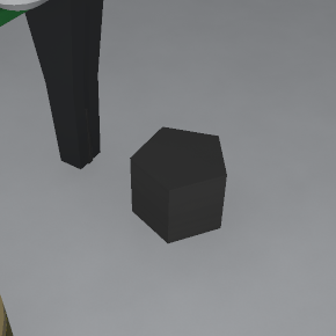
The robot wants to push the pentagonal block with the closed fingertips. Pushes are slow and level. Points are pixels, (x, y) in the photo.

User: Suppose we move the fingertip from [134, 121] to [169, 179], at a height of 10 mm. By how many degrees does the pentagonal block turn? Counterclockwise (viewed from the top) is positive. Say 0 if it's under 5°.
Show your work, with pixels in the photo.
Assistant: In the photo, it goes mostly down.
The center of mass is at [180, 183]. Projected to the push's height, it's at [179, 196].
The push's line passes through the center of mass.
Pushing down, through the center of mass, slides it with almost no turn.
Answer: 0
